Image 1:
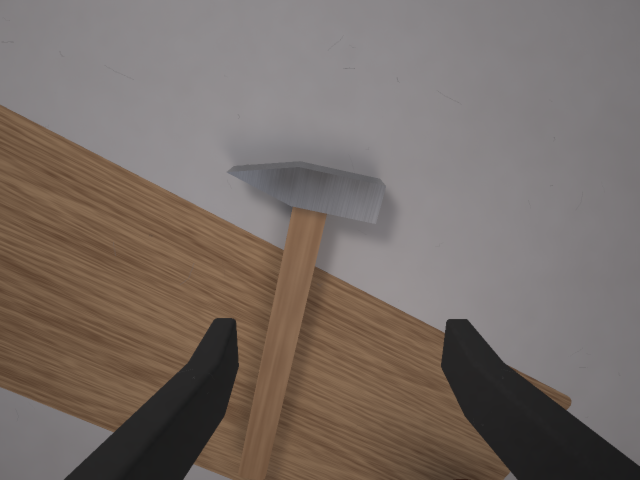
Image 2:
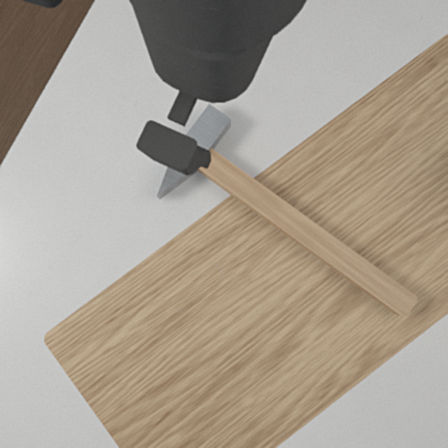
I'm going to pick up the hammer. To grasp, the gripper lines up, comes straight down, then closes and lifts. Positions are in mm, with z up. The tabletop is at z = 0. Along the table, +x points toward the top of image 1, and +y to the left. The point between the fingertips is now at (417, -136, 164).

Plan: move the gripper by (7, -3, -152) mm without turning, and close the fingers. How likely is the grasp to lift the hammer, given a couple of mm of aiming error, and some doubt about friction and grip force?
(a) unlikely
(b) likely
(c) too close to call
b
